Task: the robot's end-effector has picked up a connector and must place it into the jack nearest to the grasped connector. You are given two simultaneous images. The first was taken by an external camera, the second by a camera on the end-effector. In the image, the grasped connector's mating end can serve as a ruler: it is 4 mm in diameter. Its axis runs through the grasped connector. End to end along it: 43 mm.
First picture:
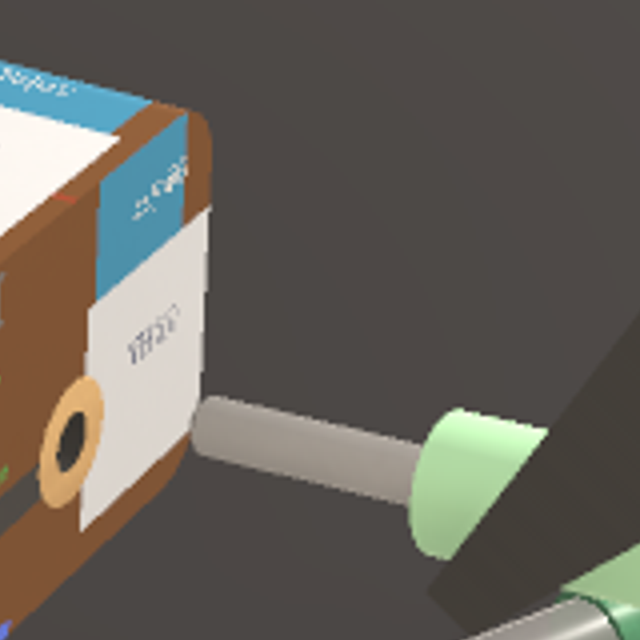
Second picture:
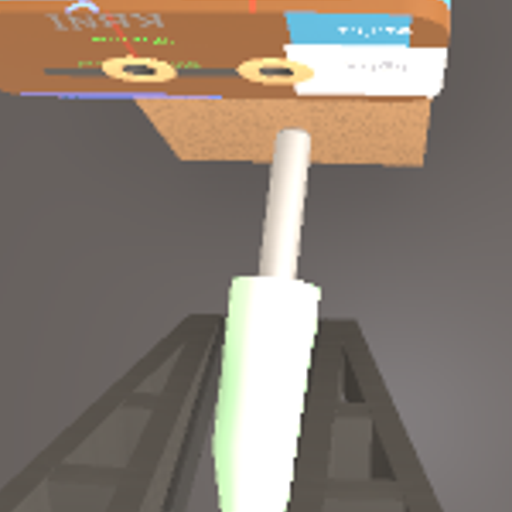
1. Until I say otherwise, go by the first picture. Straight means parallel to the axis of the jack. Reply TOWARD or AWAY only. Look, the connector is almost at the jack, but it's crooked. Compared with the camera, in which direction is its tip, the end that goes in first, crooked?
AWAY
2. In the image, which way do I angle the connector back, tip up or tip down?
Tip up
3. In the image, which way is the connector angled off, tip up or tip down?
Tip down
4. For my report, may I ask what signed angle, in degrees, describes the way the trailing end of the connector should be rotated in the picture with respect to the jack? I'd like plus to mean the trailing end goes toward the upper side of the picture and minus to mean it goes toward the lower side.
-3°
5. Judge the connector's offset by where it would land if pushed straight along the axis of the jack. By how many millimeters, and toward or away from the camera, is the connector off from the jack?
1.0 mm away from the camera.
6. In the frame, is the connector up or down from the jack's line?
It's up from the line in the frame.
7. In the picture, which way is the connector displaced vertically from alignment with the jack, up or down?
Up
